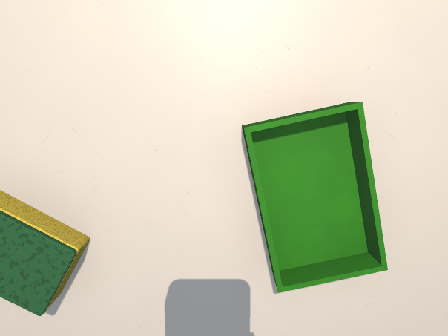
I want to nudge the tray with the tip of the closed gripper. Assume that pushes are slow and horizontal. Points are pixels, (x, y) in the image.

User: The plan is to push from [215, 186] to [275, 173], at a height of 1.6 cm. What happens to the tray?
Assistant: It slides, and turns clockwise by about 15° (seen from above).
